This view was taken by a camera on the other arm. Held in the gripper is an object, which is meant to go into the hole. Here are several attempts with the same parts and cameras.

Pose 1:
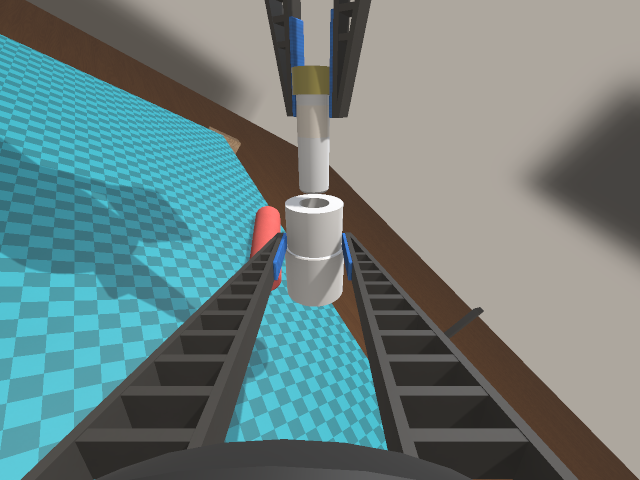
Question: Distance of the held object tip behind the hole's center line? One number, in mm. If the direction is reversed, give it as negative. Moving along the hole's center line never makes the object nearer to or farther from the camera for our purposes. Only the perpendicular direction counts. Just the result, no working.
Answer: 0.0
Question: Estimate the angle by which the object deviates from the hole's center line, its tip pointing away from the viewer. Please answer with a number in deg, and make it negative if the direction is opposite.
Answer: 0
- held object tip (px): (314, 189)

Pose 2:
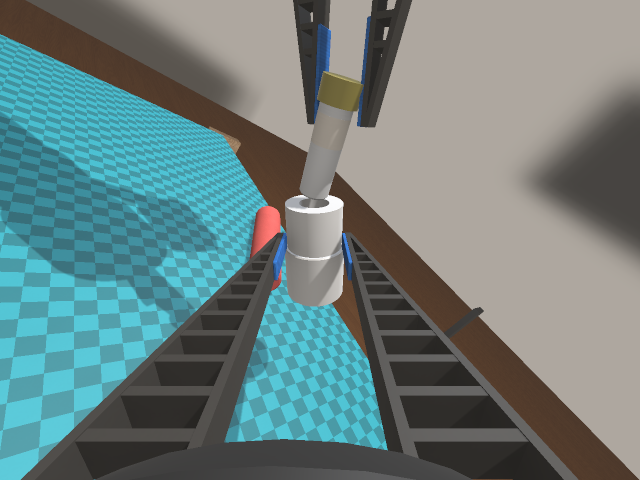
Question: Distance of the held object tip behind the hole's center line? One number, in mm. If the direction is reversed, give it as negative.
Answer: -0.1
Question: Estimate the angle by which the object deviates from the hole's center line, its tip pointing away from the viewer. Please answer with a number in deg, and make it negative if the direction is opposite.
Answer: +9
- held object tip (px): (313, 193)

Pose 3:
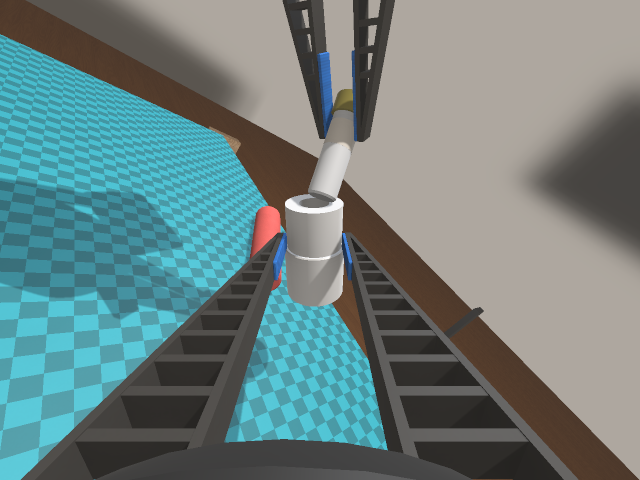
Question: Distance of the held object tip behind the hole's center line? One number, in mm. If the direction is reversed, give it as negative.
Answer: -3.0
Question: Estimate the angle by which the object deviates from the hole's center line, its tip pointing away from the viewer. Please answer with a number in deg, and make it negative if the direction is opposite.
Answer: -30
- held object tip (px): (321, 197)

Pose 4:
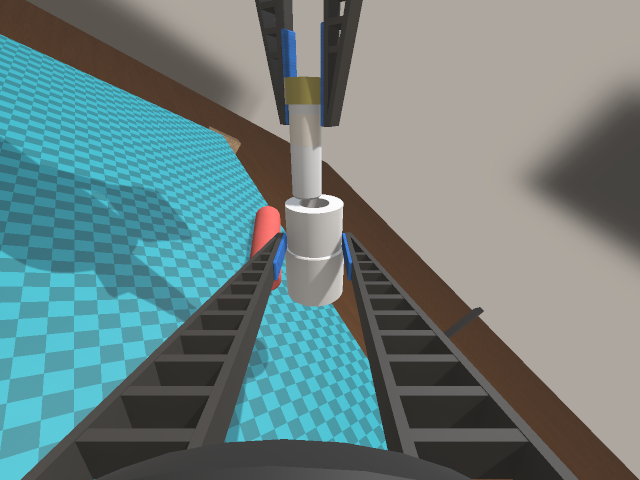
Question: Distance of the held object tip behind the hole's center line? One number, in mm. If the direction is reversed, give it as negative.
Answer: +1.6
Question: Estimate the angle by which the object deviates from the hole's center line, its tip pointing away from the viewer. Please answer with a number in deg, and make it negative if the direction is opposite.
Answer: 0
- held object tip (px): (307, 195)

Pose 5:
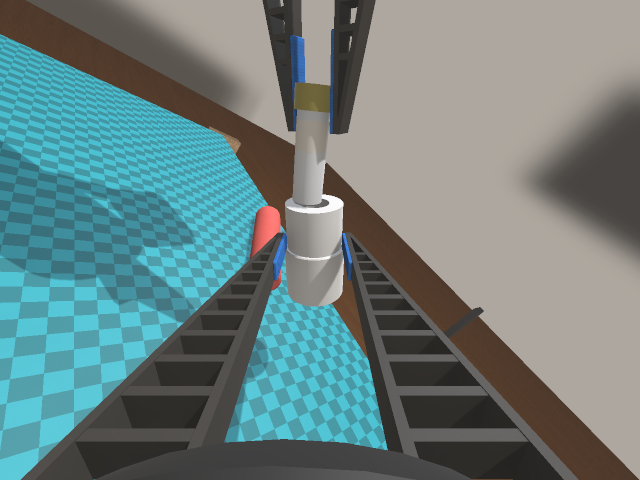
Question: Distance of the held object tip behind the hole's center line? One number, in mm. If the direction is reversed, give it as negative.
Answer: -0.9
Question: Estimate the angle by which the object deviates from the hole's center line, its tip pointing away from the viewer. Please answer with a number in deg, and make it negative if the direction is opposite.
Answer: 0
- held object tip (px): (306, 202)

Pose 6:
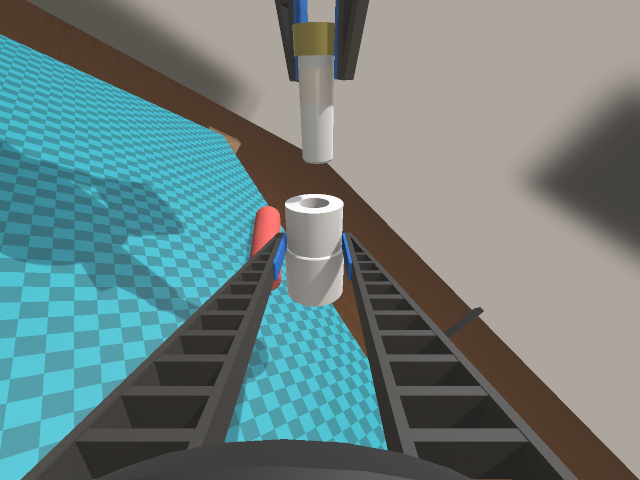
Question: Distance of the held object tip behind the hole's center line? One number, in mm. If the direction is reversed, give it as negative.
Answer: +3.0
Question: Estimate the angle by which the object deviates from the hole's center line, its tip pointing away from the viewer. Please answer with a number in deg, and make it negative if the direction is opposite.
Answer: +5
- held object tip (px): (317, 159)

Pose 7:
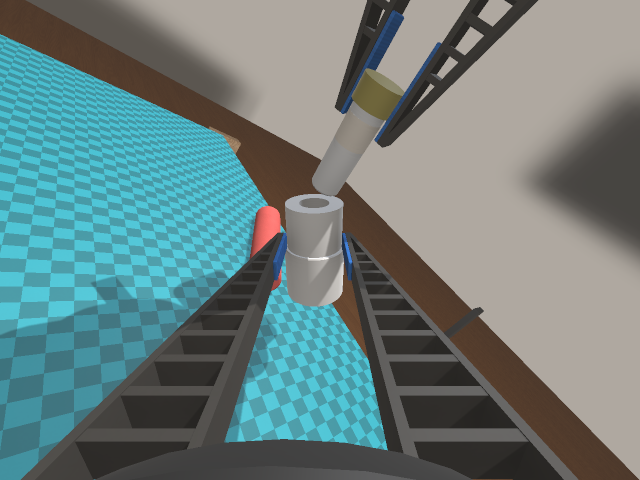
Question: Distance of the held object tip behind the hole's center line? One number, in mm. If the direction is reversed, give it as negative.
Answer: -0.8
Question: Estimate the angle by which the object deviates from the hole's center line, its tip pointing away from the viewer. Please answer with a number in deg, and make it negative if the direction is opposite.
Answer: +20
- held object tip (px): (324, 186)

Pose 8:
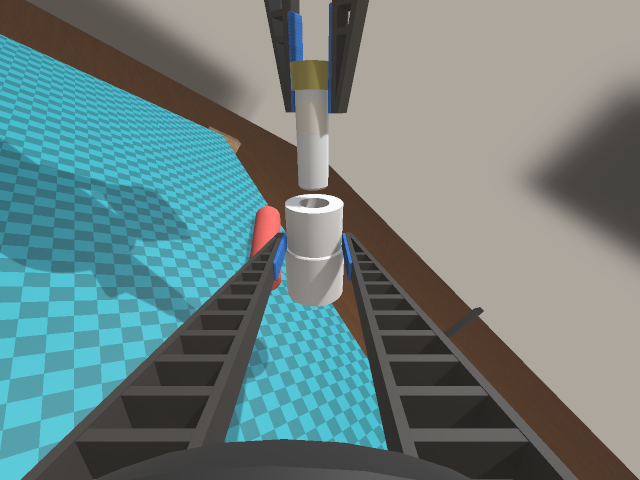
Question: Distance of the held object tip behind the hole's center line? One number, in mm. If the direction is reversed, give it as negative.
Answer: -0.2
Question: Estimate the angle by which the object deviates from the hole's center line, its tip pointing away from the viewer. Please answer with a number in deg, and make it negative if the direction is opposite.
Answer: 0
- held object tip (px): (313, 186)
